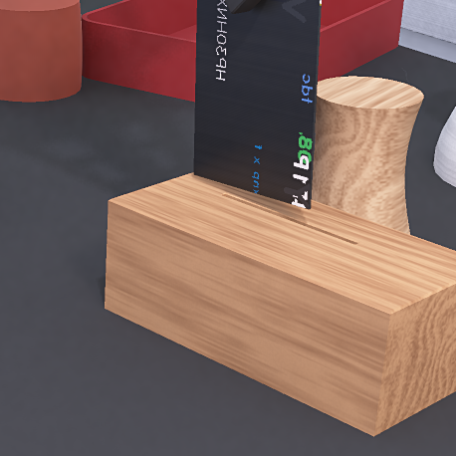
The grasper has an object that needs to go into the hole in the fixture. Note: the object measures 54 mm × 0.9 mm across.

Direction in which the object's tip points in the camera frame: [0.02, 0.93, 0.37]
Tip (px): (249, 191)

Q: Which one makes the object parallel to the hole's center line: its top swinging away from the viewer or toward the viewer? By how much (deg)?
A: Toward, 4.5°

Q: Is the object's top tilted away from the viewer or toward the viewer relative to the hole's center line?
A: Away
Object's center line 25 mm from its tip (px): (252, 116)
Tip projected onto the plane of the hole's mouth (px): (248, 202)

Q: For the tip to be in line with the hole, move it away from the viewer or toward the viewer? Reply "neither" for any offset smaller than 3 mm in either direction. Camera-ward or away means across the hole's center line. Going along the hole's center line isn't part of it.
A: Toward

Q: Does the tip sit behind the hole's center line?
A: Yes
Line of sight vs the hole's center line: 68.5°
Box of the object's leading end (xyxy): [196, 175, 307, 208]
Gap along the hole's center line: 4 mm
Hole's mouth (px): (287, 217)

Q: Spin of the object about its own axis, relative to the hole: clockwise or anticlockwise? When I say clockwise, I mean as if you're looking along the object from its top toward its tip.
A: Clockwise

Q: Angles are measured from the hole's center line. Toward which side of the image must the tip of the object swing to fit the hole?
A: Left

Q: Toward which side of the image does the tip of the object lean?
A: Right
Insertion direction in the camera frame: [-0.02, 0.89, 0.45]
